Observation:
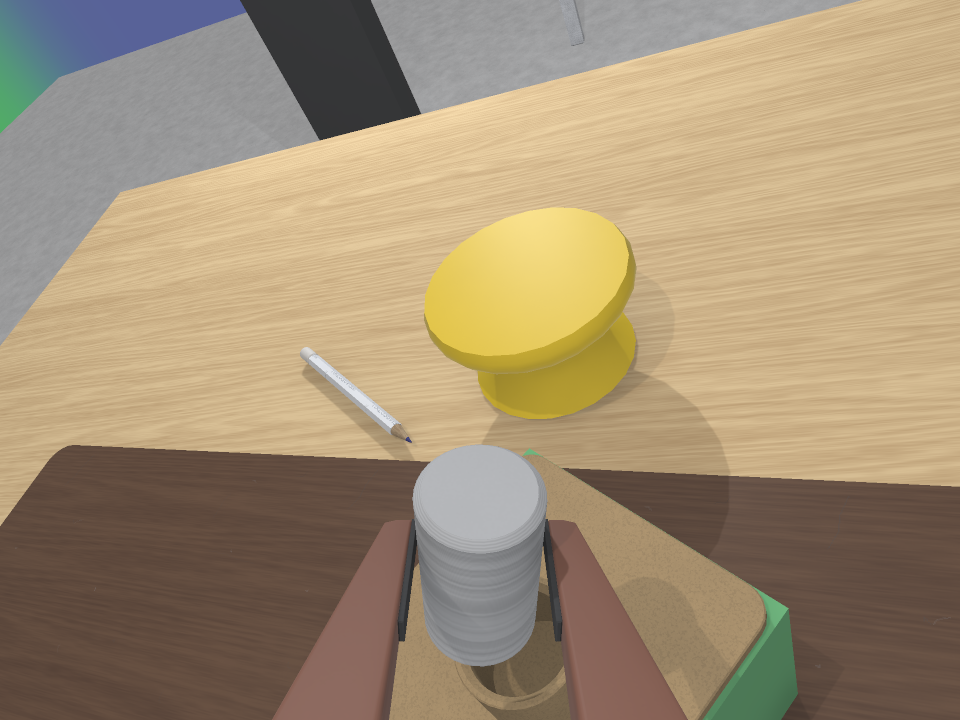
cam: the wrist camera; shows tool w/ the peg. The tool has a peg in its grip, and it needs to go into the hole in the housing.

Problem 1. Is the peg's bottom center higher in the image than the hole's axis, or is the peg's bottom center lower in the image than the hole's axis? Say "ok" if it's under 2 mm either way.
ok
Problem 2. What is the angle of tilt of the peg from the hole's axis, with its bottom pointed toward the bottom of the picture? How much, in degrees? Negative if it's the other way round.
4
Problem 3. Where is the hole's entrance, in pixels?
(515, 637)
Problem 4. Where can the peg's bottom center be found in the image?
(479, 615)
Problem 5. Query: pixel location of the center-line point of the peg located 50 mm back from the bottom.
(479, 502)
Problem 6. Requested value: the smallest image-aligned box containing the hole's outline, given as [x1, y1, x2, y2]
[465, 586, 568, 694]
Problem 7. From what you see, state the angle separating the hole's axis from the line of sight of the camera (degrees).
28°
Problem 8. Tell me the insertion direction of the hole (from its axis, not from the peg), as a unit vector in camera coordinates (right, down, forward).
[0.34, 0.65, 0.68]
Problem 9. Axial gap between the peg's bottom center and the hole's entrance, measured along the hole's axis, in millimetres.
14.6 mm
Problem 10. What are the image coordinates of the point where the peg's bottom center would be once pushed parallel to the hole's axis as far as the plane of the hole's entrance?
(497, 636)
